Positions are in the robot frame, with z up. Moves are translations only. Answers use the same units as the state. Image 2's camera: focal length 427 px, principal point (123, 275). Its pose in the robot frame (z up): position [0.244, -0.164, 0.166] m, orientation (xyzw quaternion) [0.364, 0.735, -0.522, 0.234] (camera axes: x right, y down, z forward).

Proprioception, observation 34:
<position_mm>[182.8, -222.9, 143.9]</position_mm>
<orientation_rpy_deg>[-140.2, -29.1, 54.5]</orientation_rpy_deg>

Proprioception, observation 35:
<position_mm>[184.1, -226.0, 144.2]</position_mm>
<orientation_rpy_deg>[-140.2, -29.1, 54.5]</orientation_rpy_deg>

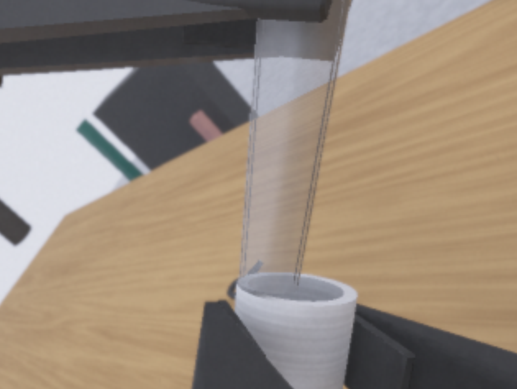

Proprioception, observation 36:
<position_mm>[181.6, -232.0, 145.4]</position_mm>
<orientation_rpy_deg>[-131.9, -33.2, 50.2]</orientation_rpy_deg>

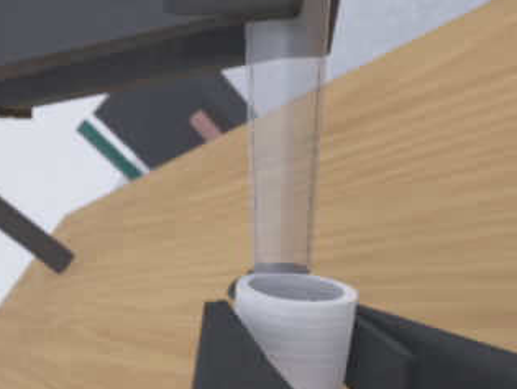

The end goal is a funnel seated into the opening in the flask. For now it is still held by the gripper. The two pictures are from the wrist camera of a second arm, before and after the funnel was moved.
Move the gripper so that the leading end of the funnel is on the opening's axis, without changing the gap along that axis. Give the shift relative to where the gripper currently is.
[-1.0, 2.4, -1.4]
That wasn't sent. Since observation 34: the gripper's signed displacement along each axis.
[-1.2, -9.1, 1.5]
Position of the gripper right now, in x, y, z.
[181.6, -232.0, 145.4]
